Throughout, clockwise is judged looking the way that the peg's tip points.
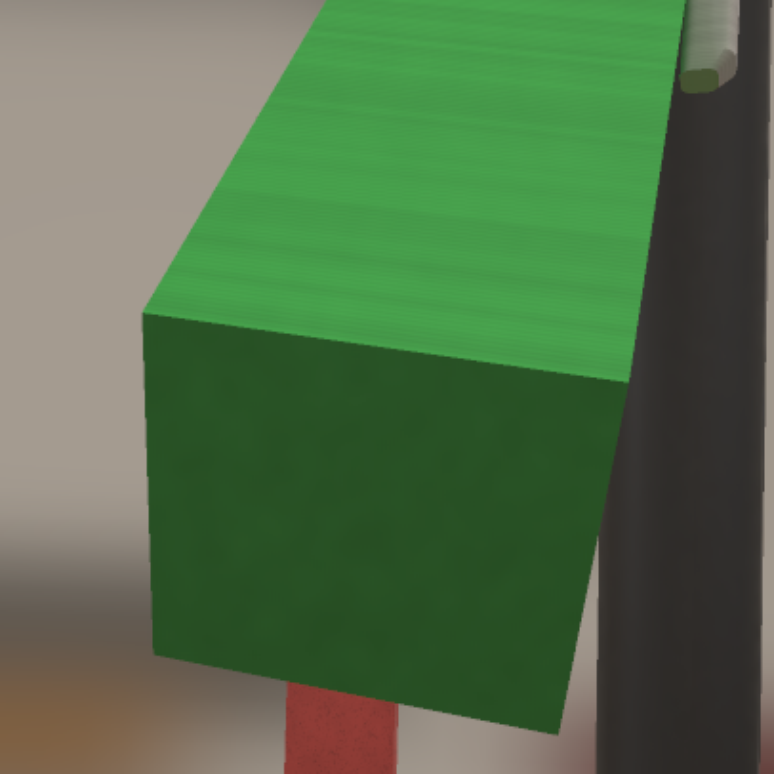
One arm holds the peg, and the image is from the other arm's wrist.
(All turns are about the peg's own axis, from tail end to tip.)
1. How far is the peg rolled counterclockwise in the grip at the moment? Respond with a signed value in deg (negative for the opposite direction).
12
